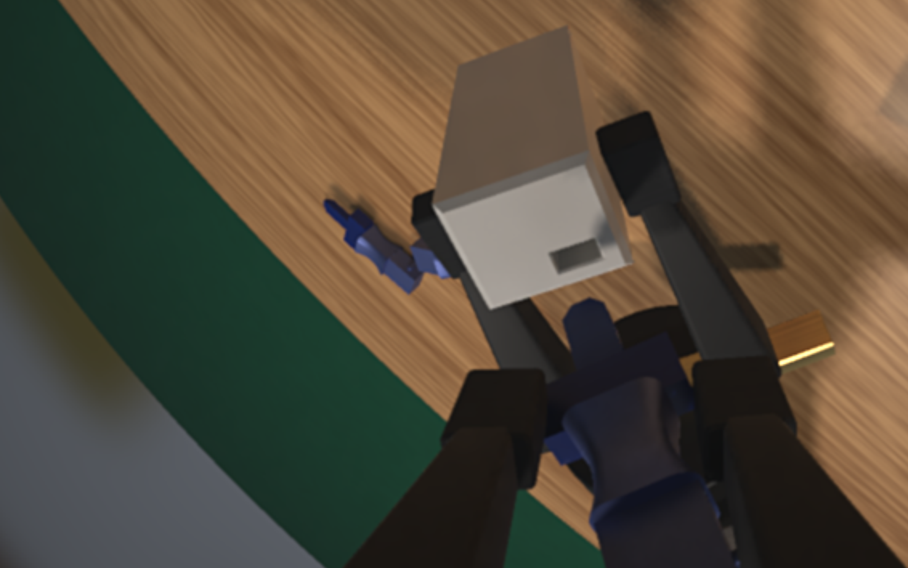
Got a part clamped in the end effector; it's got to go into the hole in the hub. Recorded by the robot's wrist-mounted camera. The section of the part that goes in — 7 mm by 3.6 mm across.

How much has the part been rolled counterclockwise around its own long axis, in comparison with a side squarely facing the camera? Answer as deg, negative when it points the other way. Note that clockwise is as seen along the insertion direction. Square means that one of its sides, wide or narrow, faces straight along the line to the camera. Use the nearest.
7

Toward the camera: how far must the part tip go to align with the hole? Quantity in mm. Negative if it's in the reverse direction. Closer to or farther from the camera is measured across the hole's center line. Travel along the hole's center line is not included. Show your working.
Tip at (582, 304), hole at (576, 256)
Gap along the axis ≈ 7.3 mm
Pushed straight in, it lands at (578, 276)
Its miss has a component of 20.4 px away from the camera
Scale that way ≈ 4.86 px/mm
Offset = 20.4 / 4.86 = 4.2 mm
Answer: 4.2

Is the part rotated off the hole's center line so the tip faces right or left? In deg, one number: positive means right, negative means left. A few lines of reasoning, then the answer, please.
Tip at (582, 304)
30 mm back along its center line: (628, 441)
If it were straight, that would be at (599, 452)
The difference has a component of 30.2 px right
At about 7.88 px/mm, that's 30.2 / 7.88 = 3.8 mm
Its rear end leans asin(3.8 / 30) = 7° that way, so its tip points left
Answer: -7

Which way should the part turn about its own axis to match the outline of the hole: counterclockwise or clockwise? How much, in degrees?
2° clockwise

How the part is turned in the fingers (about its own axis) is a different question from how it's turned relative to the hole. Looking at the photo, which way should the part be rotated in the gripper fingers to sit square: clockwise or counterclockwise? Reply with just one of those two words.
clockwise

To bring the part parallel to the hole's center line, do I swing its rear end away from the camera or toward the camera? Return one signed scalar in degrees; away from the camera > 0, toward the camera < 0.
2

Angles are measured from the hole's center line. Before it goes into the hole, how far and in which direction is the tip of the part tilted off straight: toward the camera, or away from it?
2° away from the camera
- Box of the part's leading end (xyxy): [570, 296, 593, 312]
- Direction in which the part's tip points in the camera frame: [-0.21, -0.42, 0.88]
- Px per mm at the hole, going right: 6.2
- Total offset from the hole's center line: 4.2 mm
